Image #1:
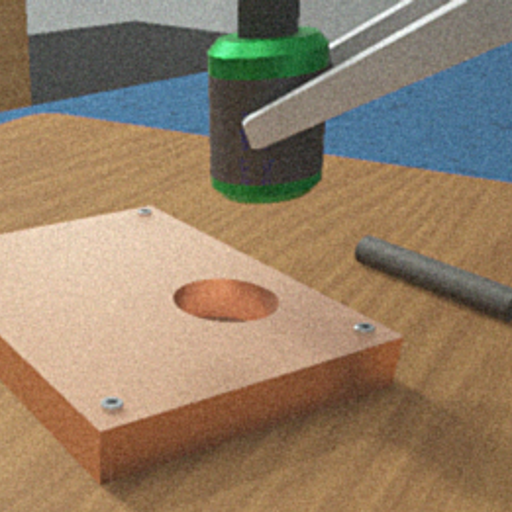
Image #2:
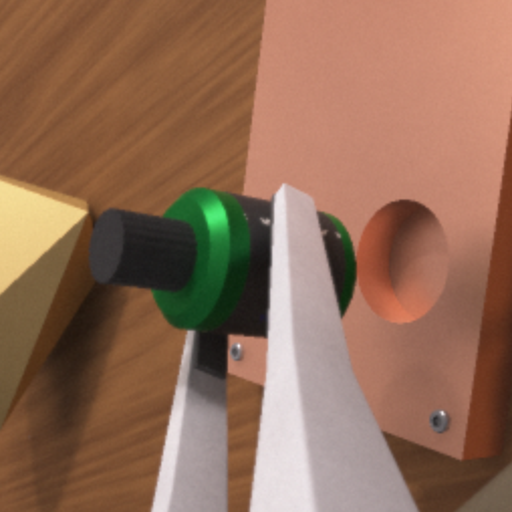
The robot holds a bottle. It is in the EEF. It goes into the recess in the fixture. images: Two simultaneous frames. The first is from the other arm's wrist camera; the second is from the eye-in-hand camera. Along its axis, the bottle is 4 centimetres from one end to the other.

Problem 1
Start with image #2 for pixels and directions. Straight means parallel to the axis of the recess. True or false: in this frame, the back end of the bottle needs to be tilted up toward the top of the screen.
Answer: False
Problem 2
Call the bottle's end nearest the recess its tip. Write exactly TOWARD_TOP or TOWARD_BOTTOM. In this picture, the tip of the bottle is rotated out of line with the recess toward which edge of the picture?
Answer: TOWARD_BOTTOM
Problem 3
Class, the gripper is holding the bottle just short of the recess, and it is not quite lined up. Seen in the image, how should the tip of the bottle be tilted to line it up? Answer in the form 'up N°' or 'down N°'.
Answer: up 4°
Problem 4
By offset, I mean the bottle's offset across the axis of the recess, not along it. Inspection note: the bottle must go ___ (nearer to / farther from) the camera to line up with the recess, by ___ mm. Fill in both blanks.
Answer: Farther from, 4.2 mm
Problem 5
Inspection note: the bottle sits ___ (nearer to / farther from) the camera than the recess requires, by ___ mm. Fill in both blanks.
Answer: Nearer to, 4.2 mm
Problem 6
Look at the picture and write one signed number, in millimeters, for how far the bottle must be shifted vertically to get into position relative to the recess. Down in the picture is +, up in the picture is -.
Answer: -3.8 mm
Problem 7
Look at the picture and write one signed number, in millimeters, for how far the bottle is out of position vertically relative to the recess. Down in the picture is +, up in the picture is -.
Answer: +3.8 mm
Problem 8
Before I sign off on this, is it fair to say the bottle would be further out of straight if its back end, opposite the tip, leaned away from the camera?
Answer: Yes
